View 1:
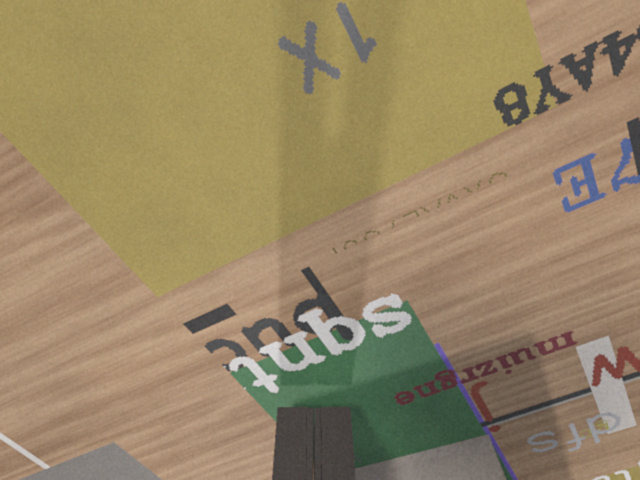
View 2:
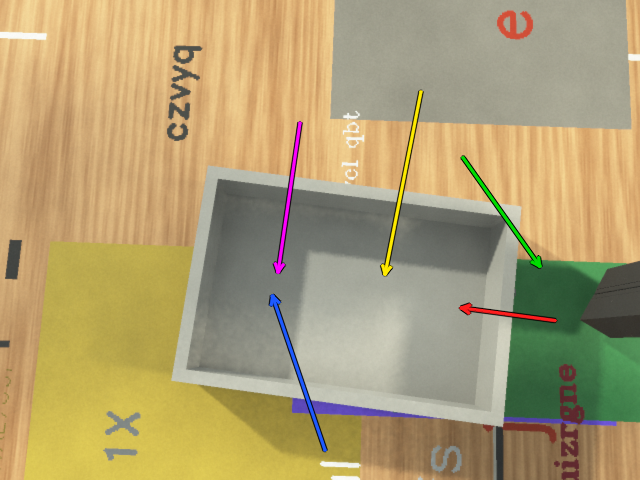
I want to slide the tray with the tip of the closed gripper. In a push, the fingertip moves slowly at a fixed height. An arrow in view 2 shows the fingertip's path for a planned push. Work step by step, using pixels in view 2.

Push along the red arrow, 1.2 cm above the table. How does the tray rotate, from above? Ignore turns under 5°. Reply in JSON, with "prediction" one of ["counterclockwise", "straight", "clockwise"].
Center of mass: (348, 295)
Path: (555, 320) to (461, 307)
Looking along the push, its line passes 0.1 cm right of the center of mass.
That leaves almost no lever to turn it.
Answer: {"prediction": "straight"}
